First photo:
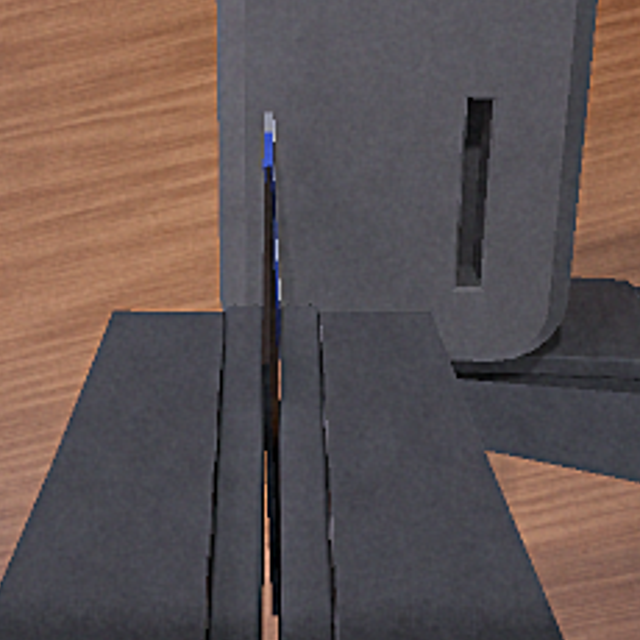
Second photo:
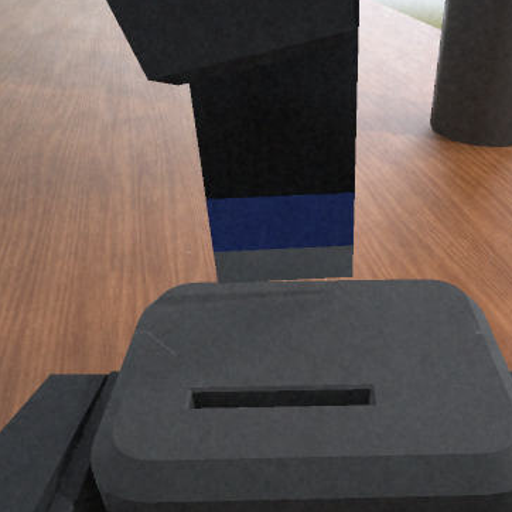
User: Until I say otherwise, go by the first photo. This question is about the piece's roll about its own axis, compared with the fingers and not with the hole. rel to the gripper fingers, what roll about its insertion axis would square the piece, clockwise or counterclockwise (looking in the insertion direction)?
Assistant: clockwise
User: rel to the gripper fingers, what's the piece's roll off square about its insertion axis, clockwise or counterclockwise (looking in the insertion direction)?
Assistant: counterclockwise
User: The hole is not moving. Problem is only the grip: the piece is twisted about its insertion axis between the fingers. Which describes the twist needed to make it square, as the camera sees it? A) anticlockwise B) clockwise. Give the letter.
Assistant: B
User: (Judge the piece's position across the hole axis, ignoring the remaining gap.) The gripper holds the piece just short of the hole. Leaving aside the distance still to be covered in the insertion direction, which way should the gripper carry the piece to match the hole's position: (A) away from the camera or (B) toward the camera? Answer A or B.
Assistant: A
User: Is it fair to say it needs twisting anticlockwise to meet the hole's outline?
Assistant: No
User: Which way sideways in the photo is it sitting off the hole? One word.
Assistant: left
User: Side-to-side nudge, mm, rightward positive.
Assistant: 15.3 mm
